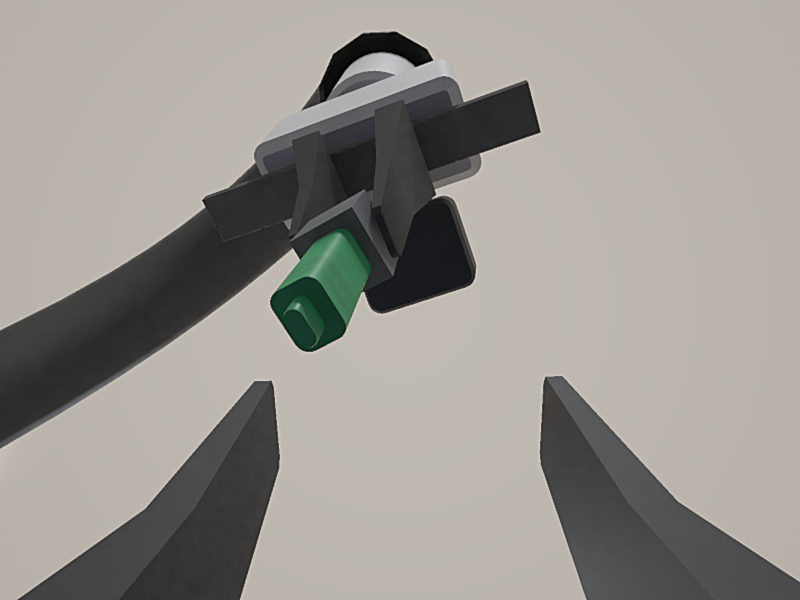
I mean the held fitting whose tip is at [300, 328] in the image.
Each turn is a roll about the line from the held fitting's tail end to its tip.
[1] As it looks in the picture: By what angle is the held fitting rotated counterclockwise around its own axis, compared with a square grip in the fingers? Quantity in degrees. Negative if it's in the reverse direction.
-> +10.1
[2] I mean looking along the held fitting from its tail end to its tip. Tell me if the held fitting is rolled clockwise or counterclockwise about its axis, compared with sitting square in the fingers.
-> Clockwise
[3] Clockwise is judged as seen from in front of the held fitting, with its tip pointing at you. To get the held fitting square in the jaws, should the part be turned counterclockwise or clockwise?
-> Clockwise
